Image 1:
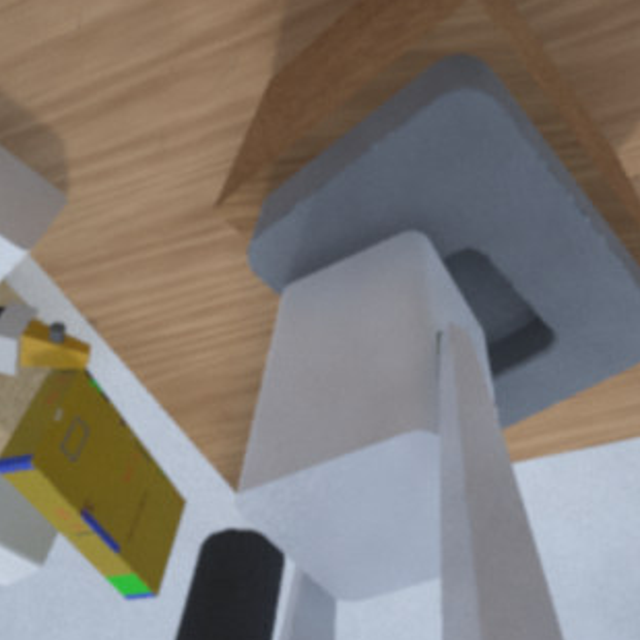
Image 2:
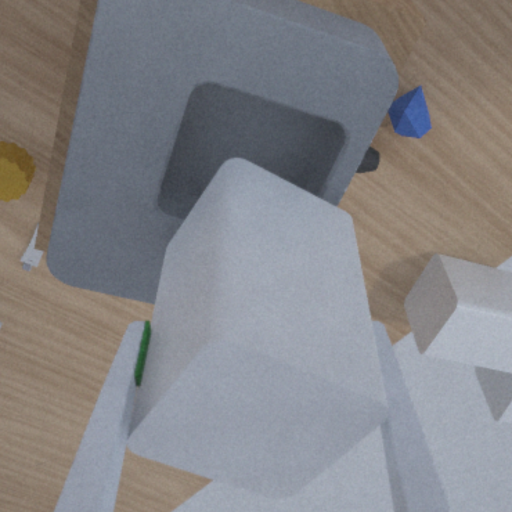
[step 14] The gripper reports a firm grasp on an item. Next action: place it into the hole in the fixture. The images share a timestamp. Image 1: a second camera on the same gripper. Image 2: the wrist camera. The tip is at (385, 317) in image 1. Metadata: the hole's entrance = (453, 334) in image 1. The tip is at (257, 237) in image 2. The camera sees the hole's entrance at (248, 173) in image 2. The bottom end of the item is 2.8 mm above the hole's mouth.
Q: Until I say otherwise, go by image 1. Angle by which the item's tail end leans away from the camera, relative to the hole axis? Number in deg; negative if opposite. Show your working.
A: If it were straight, the item would be seen about 41° from end-on
It's seen about 39° from end-on
Its tail end leans 41 - 39 = 2° nearer to the camera, so its tip points further from the camera
So: -2
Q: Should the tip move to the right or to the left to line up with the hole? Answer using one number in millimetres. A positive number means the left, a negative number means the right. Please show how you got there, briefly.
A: Tip at (385, 317), hole at (453, 334)
Gap along the axis ≈ 2.8 mm
Pushed straight in, it lands at (385, 310)
Its miss has a component of 67.9 px to the left
Scale that way ≈ 3.7 px/mm
Offset = 67.9 / 3.7 = 18.4 mm
So: -18.4
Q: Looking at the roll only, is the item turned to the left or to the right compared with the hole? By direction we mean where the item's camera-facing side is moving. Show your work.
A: Across its tip, its midline runs from (318, 345) to (456, 286)
Matched to the hole, that would run from (327, 354) to (448, 275)
So it's rolled about 12° to the right
So: right
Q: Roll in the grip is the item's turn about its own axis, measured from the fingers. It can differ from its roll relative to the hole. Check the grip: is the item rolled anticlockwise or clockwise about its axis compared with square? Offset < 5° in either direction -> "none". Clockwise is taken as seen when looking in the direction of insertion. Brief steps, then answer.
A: Across its tip, its midline runs from (318, 345) to (456, 286)
Square in the fingers, that would run from (348, 367) to (426, 260)
So it's rolled about 32° clockwise
So: clockwise
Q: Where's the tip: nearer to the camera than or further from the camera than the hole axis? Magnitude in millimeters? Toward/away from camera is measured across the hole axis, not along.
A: nearer, 9.0 mm
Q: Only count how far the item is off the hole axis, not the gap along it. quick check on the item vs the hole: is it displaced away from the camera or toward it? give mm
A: toward the camera, 9.0 mm
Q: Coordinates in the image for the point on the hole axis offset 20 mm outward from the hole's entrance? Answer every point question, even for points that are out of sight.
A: (457, 388)
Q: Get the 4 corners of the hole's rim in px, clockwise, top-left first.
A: (343, 325), (471, 243), (562, 343), (439, 407)
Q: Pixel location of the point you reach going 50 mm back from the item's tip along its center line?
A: (382, 472)
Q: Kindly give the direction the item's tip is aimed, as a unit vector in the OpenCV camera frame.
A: [0.00, -0.59, 0.81]
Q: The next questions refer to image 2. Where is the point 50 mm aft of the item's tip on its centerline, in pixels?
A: (255, 379)
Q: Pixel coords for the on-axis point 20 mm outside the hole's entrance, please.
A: (250, 216)
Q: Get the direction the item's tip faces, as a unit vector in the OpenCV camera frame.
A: [0.00, -0.59, 0.81]
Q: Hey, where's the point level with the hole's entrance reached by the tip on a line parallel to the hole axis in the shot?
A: (257, 231)
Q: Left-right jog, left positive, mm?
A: 1.6 mm
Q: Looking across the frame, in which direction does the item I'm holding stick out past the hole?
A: To the right.
